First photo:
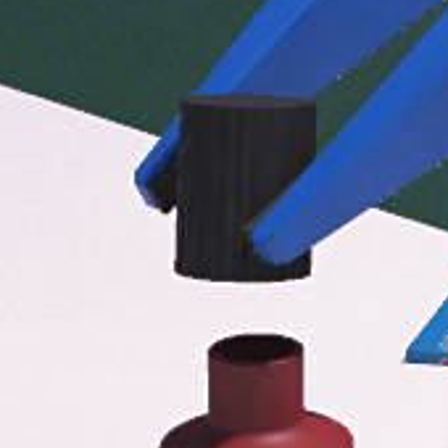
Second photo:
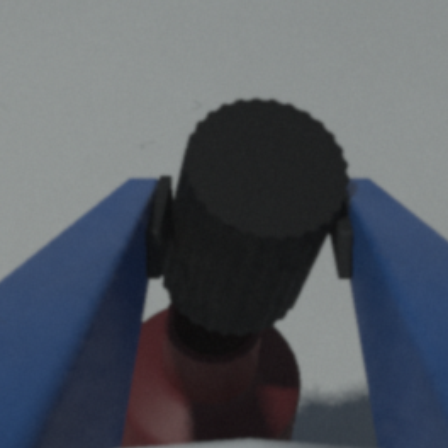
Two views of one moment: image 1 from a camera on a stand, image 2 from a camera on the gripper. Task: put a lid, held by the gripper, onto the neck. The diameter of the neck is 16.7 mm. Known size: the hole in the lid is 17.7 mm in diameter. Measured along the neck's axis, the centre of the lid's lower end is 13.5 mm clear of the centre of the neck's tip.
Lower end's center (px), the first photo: [242, 272]
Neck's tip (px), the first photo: [255, 348]
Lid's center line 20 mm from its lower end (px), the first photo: [246, 158]
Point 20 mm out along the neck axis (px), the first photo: [254, 238]
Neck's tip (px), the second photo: [213, 320]
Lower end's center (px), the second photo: [231, 268]
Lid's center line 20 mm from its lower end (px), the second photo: [254, 203]
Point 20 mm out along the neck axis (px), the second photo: [220, 247]
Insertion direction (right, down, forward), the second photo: [-0.08, 0.69, 0.72]
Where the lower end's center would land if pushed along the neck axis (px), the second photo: [226, 316]
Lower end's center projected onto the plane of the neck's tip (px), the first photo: [243, 346]
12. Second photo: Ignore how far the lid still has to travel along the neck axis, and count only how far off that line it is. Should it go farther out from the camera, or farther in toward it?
Farther in toward the camera, 1 mm.
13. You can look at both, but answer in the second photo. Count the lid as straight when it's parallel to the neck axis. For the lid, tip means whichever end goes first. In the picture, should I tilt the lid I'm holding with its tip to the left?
No
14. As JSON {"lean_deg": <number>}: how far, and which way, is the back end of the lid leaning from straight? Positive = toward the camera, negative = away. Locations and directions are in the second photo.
{"lean_deg": 8}
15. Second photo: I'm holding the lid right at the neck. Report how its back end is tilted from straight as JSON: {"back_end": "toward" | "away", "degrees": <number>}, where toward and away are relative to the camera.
{"back_end": "toward", "degrees": 8}
